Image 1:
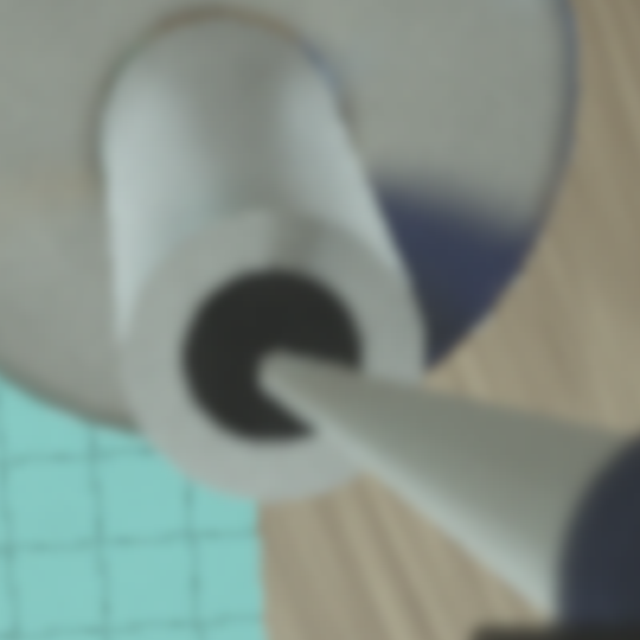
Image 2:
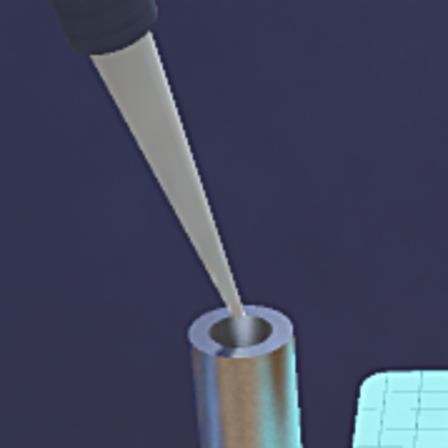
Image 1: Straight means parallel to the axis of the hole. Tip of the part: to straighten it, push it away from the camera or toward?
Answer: Toward
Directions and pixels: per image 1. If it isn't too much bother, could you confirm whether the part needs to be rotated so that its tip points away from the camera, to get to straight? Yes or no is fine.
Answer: No
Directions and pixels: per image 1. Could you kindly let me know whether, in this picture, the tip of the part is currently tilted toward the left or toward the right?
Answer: The tip is tilted toward the left.
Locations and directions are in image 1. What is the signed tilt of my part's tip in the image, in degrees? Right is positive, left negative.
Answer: -16°
